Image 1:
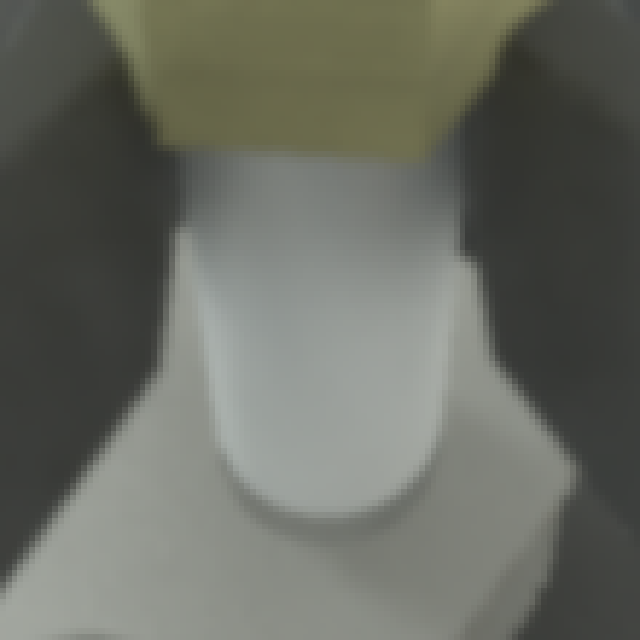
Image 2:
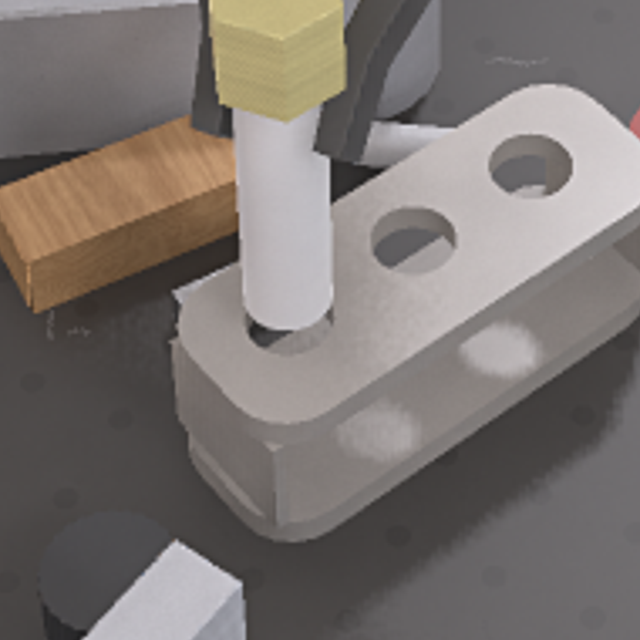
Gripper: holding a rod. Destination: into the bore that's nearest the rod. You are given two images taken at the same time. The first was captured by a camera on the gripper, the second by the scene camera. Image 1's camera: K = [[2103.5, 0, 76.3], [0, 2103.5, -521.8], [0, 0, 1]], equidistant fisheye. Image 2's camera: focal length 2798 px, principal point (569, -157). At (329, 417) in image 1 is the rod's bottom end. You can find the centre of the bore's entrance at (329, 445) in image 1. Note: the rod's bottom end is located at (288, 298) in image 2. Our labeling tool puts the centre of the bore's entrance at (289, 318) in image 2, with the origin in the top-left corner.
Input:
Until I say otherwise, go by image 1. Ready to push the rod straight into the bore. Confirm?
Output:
Yes. It's lined up and straight, so guide it straight in.

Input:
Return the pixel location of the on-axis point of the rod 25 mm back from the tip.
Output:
(325, 304)

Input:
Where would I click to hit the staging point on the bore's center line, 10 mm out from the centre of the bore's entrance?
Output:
(328, 406)

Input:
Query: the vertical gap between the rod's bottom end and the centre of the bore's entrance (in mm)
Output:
7.2

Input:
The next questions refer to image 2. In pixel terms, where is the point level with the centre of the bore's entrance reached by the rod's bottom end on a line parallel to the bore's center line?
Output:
(289, 318)

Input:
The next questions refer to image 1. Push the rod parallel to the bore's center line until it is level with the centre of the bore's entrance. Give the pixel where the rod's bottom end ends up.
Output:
(329, 445)
